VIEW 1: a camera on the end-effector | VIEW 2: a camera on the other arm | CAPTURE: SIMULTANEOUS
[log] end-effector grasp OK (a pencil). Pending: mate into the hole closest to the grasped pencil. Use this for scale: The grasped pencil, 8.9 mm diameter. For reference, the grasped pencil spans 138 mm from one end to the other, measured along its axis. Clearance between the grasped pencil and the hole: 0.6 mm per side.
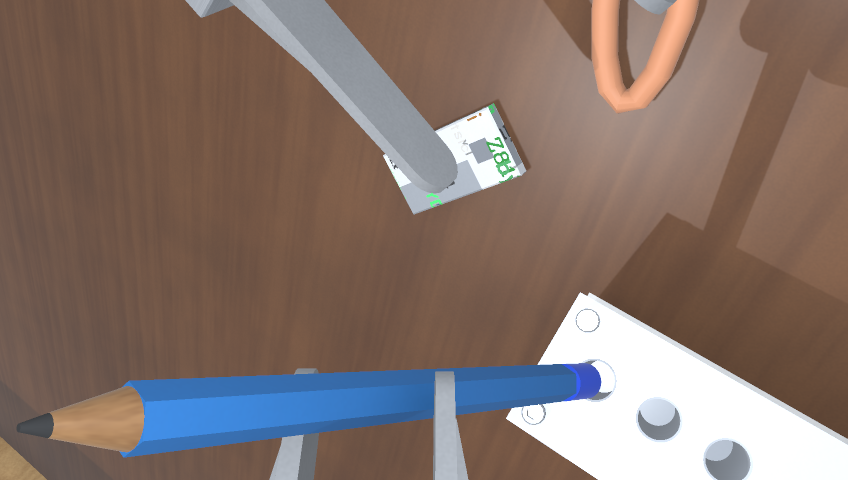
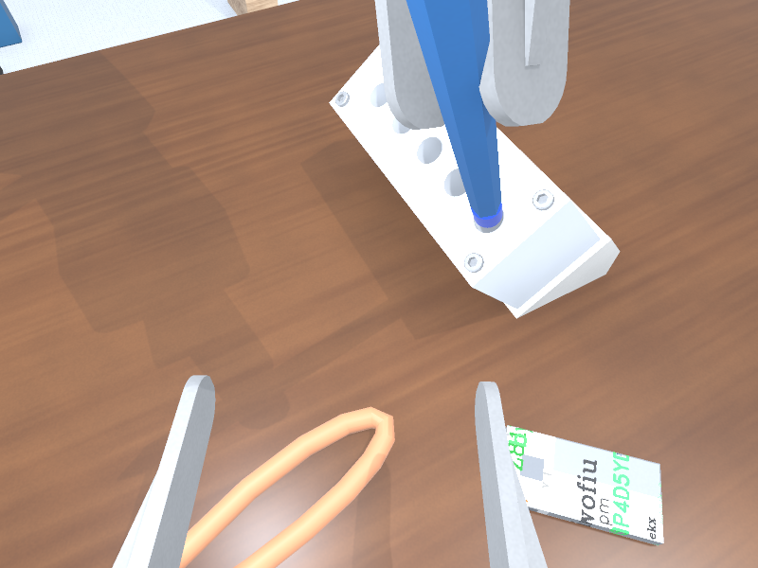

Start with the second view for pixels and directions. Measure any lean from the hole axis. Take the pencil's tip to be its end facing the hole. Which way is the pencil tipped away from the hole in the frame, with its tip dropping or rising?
rising

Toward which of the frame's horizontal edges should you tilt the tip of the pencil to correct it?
Toward the bottom edge

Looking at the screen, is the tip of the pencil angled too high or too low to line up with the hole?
Too high

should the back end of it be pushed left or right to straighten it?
left

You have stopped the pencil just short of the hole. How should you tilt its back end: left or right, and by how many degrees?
Left, 19°

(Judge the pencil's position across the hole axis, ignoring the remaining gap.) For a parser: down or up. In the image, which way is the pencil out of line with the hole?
down

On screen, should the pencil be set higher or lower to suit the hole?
higher

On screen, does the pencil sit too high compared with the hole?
No

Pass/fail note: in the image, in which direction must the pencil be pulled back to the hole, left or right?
Left

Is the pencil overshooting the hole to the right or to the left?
right

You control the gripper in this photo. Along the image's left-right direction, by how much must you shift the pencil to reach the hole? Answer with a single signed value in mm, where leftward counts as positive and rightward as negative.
+1.6 mm
